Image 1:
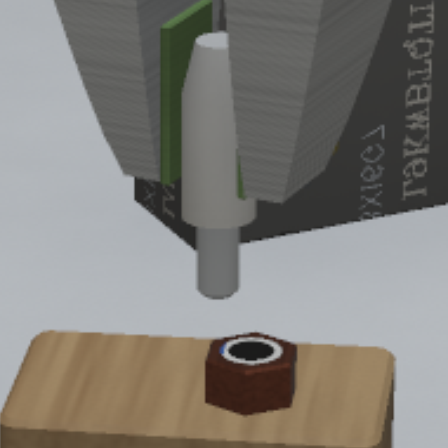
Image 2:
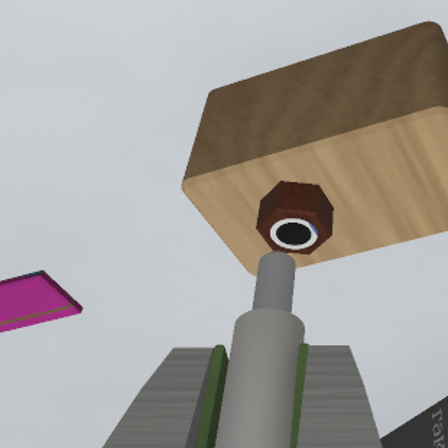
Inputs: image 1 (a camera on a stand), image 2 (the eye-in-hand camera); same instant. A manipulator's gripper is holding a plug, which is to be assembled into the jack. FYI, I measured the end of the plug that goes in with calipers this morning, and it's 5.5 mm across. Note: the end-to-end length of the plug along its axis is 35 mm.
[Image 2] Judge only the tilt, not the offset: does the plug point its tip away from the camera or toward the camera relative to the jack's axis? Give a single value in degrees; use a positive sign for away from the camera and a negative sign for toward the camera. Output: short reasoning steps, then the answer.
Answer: If it were straight, the plug would be seen about 54° from end-on
It's seen about 55° from end-on
Its back end leans 55 - 54 = 1° away from the camera, so its tip points toward the camera
=> -1
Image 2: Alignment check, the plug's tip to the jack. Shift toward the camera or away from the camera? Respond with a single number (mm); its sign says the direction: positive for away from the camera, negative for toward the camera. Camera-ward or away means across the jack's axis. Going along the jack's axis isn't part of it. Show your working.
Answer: Image 2: tip at (277, 258), jack at (293, 233)
Image 1: tip at (217, 293), jack at (251, 350)
Let g be the gap along the axis, d the offset away from image 2's camera, and s the offset to the right in image 2
s ≈ -2.1 mm
In image 2 it looks 3.7 mm out along the axis: 0.79 g + 0.61 d + 0.01 s = 3.7
In image 1 it looks -4.4 mm across the axis (right is positive): 0.59 d - 0.81 s = -4.4
Solving: g = 12.7 mm, d = -10.3 mm
=> +10.3
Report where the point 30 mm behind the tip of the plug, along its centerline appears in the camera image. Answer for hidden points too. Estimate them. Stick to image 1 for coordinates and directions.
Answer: (220, 74)
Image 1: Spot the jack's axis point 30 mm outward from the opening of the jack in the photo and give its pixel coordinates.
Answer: (254, 143)
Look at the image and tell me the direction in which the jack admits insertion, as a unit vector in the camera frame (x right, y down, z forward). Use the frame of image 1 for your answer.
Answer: [0.06, 0.88, 0.48]
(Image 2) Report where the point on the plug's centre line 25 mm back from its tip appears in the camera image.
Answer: (257, 437)
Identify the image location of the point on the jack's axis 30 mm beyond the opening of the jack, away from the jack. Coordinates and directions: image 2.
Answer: (274, 412)
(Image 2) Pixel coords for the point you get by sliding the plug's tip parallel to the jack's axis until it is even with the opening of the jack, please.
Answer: (286, 192)
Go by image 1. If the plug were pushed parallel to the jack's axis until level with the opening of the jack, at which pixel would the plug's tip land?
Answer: (216, 381)
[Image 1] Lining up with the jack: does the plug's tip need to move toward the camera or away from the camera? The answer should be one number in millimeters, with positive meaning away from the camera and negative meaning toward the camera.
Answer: +9.5
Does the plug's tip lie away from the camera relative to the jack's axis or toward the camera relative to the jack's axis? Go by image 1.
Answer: Toward
